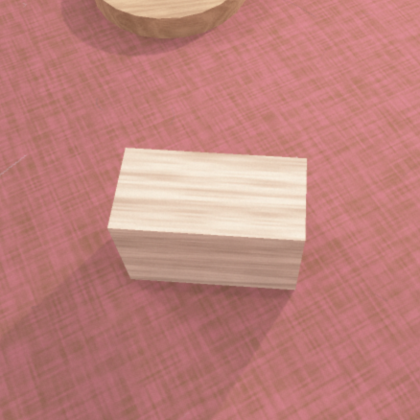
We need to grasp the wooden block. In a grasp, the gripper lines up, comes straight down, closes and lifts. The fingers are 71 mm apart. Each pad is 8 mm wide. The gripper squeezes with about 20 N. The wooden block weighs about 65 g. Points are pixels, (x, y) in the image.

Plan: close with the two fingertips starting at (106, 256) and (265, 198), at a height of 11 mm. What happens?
A finger hits the wooden block on the way in.
